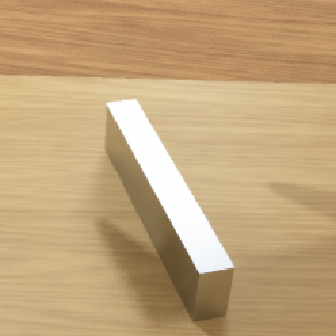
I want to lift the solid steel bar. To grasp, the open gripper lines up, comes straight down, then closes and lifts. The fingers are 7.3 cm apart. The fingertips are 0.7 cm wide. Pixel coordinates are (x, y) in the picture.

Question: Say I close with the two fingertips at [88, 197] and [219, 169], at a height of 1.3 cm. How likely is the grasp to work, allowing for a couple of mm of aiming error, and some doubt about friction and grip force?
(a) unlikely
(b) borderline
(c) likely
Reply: c
